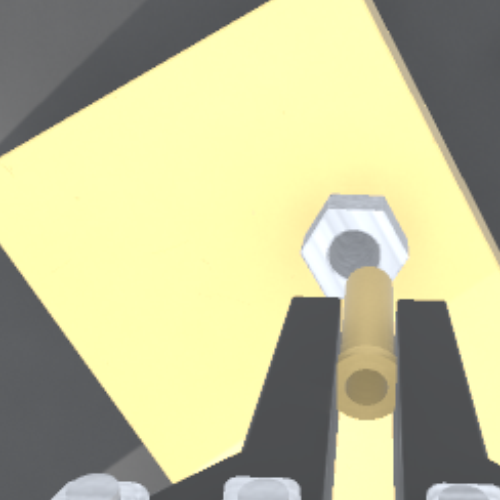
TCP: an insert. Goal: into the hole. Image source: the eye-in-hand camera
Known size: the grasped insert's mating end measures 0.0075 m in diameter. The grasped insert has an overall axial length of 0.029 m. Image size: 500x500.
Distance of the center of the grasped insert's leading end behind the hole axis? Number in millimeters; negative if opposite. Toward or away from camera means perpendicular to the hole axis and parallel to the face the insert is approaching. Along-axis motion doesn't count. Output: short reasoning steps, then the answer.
Leading end at (369, 287), hole at (354, 256)
Gap along the axis ≈ 4.2 mm
Pushed straight in, it lands at (369, 278)
Its miss has a component of 20.8 px away from the viewer
Scale that way ≈ 5.77 px/mm
Offset = 20.8 / 5.77 = 3.6 mm
=> +3.6
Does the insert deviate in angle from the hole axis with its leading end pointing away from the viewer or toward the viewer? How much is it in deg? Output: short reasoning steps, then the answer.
Leading end at (369, 287)
20 mm back along its center line: (367, 352)
If it were straight, that would be at (366, 342)
The difference has a component of 9.9 px away from the viewer
At about 6.58 px/mm, that's 9.9 / 6.58 = 1.5 mm
Its back end leans asin(1.5 / 20) = 4° that way, so its leading end points toward the viewer
=> toward, 4 degrees
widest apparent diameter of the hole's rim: 52 px
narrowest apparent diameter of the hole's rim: 49 px
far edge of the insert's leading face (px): (367, 308)
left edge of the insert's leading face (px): (345, 286)
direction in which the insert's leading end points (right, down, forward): [0.03, -0.44, 0.90]
